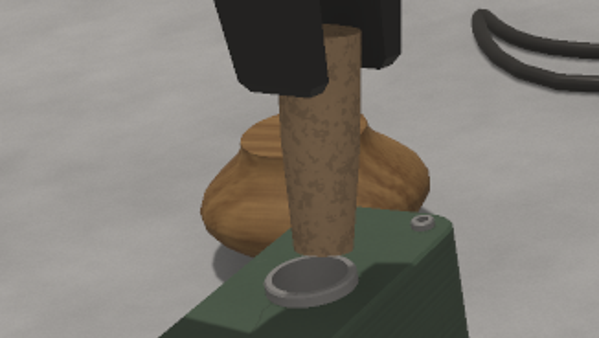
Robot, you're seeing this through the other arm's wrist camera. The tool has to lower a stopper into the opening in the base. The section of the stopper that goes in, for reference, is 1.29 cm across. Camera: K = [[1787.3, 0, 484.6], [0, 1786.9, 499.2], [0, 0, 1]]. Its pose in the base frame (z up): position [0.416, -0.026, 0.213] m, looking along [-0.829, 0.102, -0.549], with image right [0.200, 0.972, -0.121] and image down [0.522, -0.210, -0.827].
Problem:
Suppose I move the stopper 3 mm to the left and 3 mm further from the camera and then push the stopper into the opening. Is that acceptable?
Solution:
Not yet. Swing the stopper's upper end 9 degrees to the left and 9 degrees nearer to the camera, pivoting on its tip. Then make that move, and guide it straight in.

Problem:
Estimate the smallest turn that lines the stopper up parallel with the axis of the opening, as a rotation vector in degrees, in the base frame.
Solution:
[9, 8, 0]

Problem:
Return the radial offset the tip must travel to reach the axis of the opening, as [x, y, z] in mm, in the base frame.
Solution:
[-3.5, -2.9, 0.0]

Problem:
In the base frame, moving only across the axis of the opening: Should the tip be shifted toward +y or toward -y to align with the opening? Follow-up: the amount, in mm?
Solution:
3 mm -y
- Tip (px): [323, 248]
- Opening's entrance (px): [310, 274]
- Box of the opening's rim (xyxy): [271, 256, 348, 292]
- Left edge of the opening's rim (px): [271, 281]
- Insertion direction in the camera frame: [0.12, 0.83, 0.55]
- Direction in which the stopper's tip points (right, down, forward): [-0.01, 0.92, 0.40]
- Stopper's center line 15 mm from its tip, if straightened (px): [307, 165]
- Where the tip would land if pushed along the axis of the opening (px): [329, 279]
